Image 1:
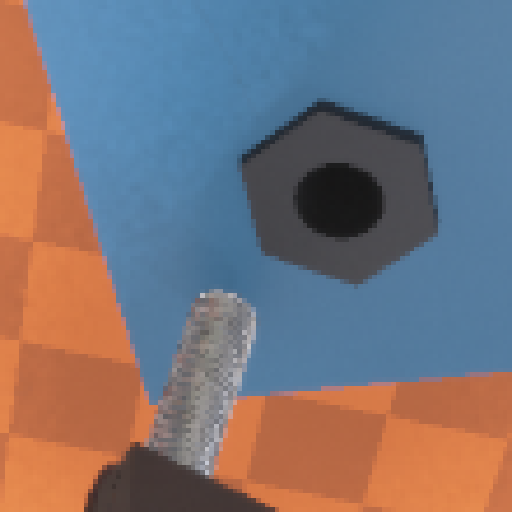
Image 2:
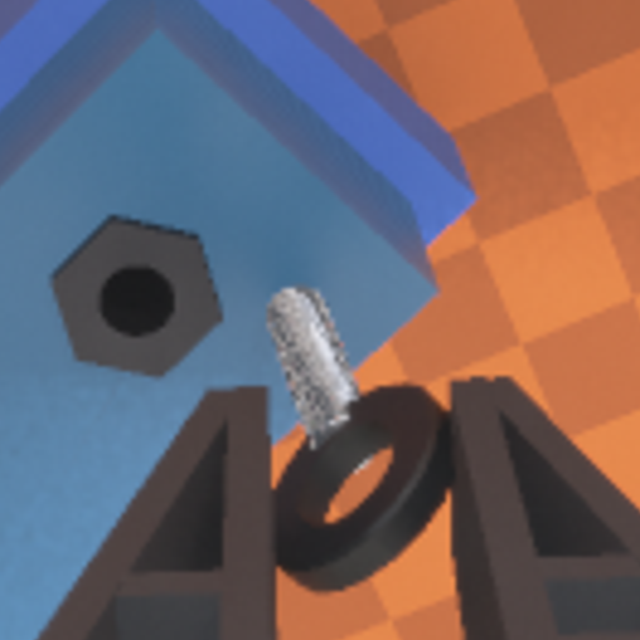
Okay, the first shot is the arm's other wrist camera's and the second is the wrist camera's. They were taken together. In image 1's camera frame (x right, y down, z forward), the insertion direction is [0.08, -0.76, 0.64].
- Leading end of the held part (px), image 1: (224, 316)
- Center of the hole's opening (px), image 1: (339, 201)
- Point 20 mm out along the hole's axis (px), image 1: (307, 448)
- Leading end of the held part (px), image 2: (295, 311)
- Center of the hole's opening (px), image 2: (136, 301)
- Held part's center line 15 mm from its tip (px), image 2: (338, 428)
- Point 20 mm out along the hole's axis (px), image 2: (143, 443)
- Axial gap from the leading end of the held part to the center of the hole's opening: 0.3 mm
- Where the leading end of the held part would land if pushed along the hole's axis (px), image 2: (295, 309)
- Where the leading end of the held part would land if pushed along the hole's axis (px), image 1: (225, 312)
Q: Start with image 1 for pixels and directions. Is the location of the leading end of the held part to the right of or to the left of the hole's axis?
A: Left
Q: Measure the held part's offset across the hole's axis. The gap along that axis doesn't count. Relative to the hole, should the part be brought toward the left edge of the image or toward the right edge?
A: It should be brought toward the right edge.
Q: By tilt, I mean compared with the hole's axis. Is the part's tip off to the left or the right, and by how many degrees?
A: The right, 5°
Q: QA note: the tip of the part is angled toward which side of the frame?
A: Right
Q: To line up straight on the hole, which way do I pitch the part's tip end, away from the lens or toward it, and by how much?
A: Away from the lens, 3°
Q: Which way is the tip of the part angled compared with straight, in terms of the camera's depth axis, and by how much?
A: Toward the camera, 3°
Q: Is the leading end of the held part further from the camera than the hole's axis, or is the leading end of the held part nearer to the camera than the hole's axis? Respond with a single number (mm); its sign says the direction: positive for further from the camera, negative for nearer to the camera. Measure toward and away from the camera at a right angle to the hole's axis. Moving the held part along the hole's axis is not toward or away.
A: 8.7
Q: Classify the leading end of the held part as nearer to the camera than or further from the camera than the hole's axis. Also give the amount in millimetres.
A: 8.7 mm further
